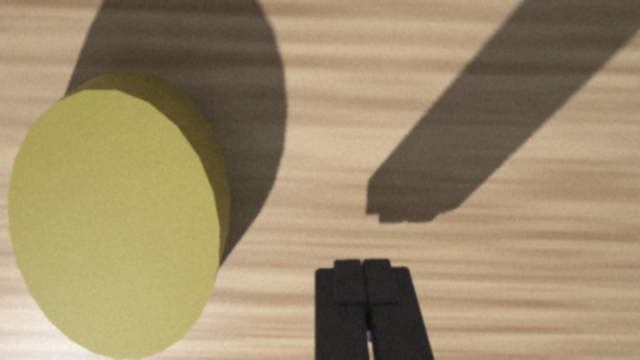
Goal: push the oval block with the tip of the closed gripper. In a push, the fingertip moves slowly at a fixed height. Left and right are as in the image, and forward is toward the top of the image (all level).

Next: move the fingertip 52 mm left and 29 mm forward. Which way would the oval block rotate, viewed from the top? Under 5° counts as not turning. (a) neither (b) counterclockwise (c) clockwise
b

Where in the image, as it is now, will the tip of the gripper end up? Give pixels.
(139, 183)

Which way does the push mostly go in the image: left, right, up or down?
left

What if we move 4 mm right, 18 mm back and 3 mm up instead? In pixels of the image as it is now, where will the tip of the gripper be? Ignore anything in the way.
(375, 338)
